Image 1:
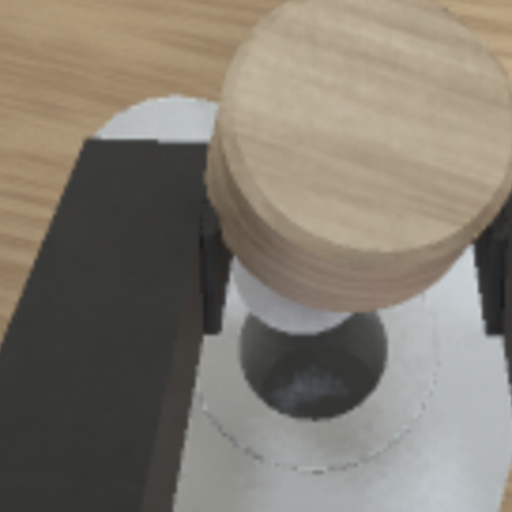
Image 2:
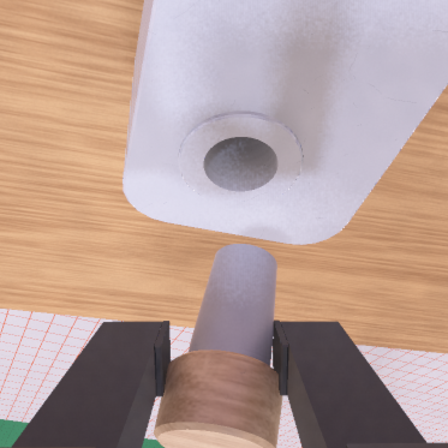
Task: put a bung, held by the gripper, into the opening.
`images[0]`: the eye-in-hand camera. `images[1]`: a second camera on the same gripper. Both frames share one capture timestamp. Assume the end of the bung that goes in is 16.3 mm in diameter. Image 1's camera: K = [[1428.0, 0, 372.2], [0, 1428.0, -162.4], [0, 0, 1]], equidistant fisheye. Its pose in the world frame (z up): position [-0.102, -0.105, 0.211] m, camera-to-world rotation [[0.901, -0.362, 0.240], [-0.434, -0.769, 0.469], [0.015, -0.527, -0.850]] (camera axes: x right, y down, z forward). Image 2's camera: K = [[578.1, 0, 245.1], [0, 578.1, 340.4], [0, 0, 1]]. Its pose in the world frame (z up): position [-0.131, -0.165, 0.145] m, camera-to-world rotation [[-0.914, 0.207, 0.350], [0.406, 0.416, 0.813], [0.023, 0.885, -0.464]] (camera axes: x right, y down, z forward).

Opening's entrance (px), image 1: [313, 348]
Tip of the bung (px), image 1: [300, 268]
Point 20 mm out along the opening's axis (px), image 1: [308, 310]
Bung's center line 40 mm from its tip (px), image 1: [373, 121]
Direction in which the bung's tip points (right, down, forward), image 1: [-0.18, 0.54, 0.82]
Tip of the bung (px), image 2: [245, 262]
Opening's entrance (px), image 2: [240, 165]
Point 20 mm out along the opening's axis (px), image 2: [242, 235]
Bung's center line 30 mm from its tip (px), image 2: [223, 392]
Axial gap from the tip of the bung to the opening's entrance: 24.8 mm
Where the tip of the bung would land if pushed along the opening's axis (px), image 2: [243, 175]
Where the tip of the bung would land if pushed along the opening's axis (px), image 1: [307, 321]
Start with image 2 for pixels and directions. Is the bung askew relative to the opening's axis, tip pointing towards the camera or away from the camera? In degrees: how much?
Towards, 1.0 deg
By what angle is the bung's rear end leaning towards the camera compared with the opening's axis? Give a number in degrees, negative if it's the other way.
-1.0
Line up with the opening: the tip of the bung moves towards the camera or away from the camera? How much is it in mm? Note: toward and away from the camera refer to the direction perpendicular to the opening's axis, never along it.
Towards, 3.3 mm
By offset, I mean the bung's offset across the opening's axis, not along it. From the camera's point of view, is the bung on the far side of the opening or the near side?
The far side
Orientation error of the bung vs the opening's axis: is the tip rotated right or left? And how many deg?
Right, 9.5 deg
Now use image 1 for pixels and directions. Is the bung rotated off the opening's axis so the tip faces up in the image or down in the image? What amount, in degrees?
Down, 1.4 deg
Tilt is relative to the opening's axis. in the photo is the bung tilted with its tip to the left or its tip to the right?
left
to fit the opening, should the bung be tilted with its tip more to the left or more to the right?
right
